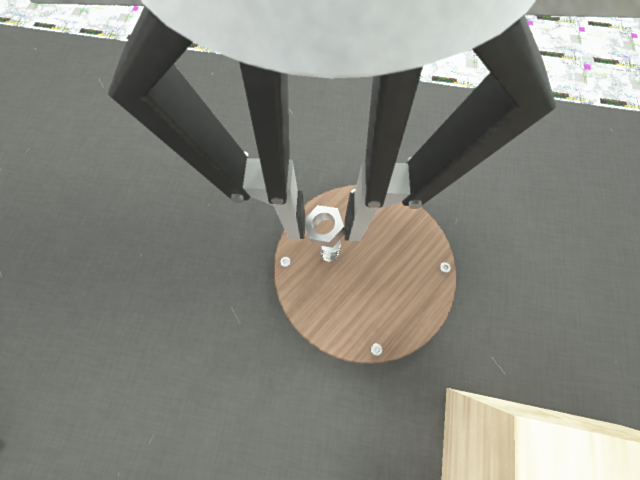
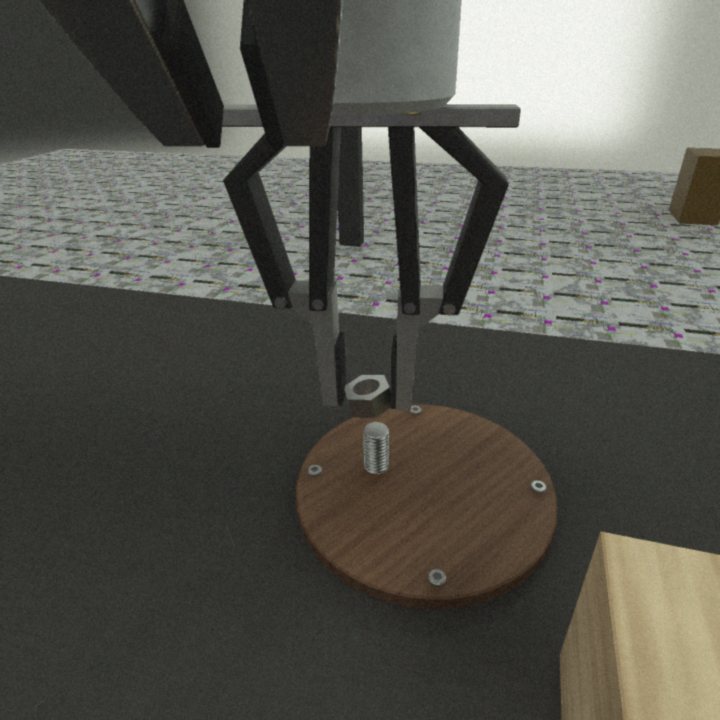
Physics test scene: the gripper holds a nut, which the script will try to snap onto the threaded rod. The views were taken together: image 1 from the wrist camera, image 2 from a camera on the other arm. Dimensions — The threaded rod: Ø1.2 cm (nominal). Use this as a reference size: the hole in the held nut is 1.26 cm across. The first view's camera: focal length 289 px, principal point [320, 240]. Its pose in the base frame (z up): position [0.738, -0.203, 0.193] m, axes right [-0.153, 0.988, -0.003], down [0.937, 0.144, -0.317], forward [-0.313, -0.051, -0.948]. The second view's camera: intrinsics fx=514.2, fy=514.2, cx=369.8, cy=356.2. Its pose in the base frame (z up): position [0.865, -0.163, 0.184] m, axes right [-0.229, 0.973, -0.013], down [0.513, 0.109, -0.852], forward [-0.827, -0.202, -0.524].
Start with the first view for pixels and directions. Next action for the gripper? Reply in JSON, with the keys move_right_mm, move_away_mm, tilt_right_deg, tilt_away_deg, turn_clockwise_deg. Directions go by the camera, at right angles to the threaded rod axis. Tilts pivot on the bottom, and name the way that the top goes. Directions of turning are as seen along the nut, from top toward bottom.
{"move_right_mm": 2.9, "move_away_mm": -3.8, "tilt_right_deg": 11, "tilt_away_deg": 0, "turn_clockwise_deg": 0}
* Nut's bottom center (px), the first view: [326, 230]
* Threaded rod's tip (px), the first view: [330, 242]
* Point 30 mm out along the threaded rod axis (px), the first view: [332, 224]
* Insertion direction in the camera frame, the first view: [0.00, 0.32, 0.95]
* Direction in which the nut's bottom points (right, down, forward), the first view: [0.20, 0.33, 0.92]
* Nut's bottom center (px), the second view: [370, 405]
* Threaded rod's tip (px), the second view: [376, 429]
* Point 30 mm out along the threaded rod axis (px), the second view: [375, 375]
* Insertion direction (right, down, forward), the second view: [0.01, 0.85, 0.52]
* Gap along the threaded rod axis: 10.9 mm
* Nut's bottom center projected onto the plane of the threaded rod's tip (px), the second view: [371, 423]
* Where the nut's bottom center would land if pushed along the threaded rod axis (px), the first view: [326, 236]
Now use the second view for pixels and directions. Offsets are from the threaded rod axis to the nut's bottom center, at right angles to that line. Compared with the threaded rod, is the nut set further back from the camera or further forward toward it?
Further back
